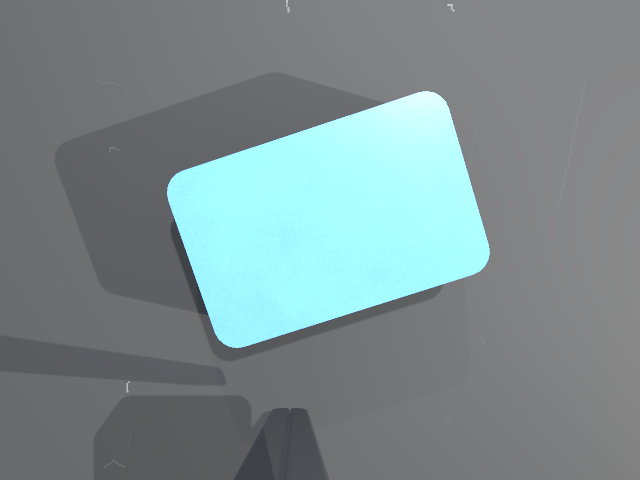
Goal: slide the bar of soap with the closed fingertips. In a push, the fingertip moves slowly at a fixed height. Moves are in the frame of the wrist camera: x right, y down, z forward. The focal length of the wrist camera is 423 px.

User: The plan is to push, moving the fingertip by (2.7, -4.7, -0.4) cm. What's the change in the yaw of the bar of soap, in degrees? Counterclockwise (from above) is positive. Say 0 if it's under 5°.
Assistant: 16

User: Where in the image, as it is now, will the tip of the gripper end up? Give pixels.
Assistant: (381, 261)
